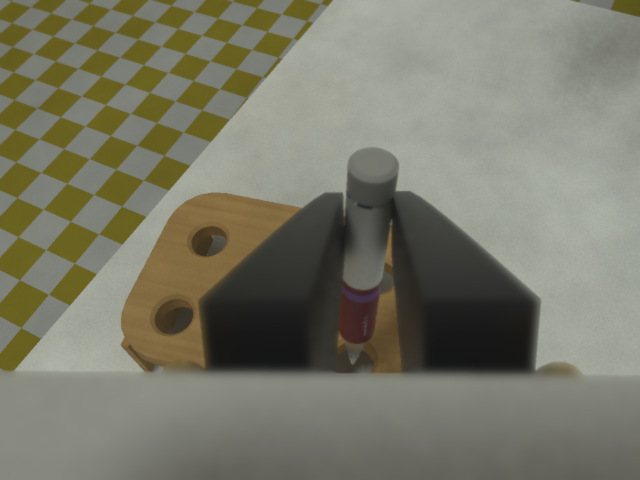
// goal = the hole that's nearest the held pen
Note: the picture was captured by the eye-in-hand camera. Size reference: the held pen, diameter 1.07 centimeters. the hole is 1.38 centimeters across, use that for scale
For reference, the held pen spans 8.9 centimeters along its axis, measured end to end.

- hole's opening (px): (353, 359)
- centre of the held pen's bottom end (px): (352, 362)
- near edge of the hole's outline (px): (354, 379)
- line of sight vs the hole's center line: 22 degrees
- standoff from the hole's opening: 0 mm
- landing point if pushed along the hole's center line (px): (352, 363)
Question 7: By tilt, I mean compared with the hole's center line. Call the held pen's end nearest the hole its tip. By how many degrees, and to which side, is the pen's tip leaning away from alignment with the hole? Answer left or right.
5 degrees, left
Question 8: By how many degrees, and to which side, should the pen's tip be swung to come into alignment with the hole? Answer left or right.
5 degrees, right
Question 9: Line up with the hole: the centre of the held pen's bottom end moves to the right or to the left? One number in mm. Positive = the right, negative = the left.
0
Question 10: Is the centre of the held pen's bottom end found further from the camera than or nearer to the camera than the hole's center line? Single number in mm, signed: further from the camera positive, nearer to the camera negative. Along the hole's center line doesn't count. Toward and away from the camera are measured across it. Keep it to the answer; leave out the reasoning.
-1
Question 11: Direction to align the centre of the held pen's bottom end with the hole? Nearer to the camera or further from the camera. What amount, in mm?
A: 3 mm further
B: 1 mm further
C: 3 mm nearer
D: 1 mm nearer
B
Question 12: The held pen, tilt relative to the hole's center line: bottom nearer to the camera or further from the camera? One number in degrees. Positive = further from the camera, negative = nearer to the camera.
-6
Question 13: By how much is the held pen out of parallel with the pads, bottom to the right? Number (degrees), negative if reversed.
-5
